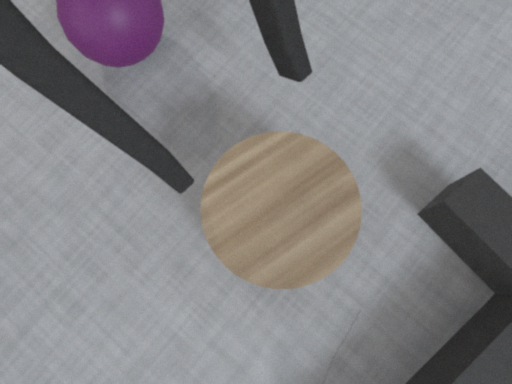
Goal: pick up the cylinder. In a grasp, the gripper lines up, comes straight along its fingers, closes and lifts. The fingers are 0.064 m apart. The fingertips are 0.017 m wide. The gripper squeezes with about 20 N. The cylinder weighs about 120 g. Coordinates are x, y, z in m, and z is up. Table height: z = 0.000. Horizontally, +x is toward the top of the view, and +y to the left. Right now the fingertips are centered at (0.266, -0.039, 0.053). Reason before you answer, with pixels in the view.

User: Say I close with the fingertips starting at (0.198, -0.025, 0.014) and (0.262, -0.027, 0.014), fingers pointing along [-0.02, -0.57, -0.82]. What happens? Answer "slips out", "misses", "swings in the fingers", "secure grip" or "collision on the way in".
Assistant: Open fingertips: (214, 280) and (222, 160)
Their height above the table: 0.014 m
Way in: clear.
The fingers overlap it by 0.017 m from their tips.
They meet a corner or a slope.
That's too steep for friction to hold.
Answer: slips out
